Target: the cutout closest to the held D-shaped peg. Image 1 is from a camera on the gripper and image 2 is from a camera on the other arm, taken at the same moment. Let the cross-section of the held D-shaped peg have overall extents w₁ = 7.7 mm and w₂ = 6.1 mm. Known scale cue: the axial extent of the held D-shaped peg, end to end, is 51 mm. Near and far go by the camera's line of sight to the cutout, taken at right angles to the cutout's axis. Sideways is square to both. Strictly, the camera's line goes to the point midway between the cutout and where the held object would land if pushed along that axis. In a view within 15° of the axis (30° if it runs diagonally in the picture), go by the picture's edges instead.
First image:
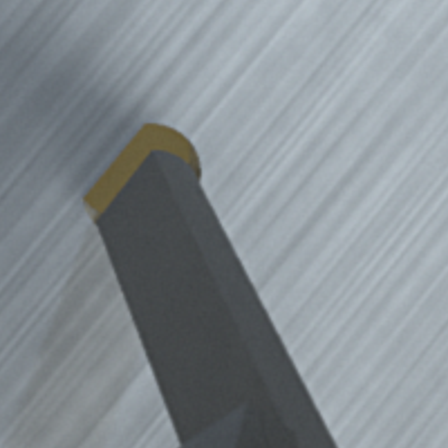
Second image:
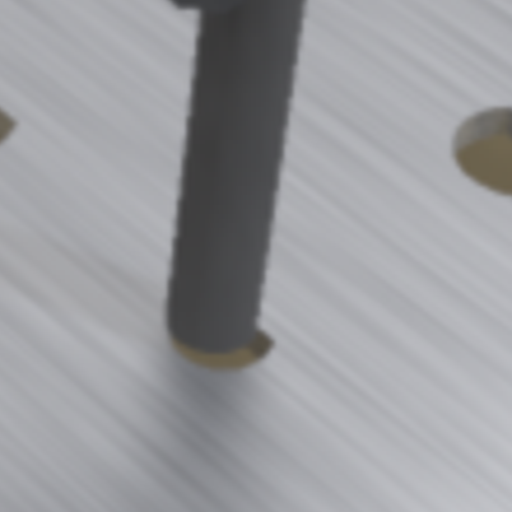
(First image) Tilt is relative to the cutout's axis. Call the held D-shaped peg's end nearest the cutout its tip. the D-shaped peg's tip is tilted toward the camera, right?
no
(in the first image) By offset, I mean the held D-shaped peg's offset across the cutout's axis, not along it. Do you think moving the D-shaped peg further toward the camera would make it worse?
No
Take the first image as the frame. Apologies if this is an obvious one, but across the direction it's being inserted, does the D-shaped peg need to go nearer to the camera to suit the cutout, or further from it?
nearer
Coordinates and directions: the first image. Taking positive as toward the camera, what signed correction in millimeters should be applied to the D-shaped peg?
+1 mm
